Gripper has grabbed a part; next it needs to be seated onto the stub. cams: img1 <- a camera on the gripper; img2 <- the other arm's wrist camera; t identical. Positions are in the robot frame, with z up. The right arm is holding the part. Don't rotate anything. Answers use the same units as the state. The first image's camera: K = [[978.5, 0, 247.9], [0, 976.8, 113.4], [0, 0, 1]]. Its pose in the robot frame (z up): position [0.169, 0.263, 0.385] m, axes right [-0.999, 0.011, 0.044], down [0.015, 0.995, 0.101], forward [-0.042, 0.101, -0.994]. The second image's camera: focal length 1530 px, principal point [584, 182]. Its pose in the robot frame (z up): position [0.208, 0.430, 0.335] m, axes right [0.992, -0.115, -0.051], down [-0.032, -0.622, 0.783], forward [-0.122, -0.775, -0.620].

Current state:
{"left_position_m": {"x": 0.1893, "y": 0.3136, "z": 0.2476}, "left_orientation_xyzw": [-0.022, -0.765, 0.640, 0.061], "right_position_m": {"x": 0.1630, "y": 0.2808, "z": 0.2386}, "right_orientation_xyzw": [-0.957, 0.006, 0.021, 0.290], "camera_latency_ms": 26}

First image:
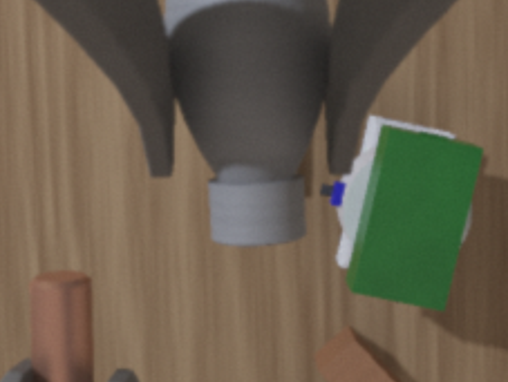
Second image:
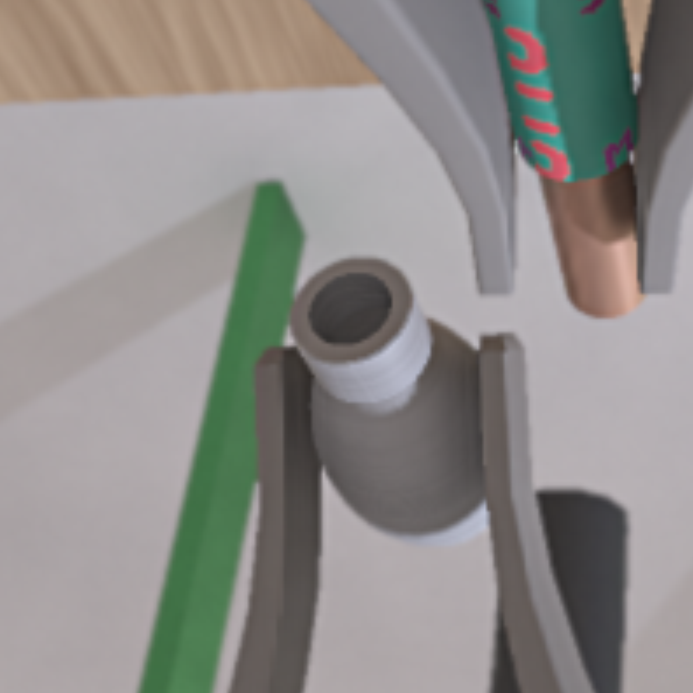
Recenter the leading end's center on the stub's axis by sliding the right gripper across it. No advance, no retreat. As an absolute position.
{"x": 0.1919, "y": 0.2808, "z": 0.2397}
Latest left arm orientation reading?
[-0.022, -0.765, 0.640, 0.061]
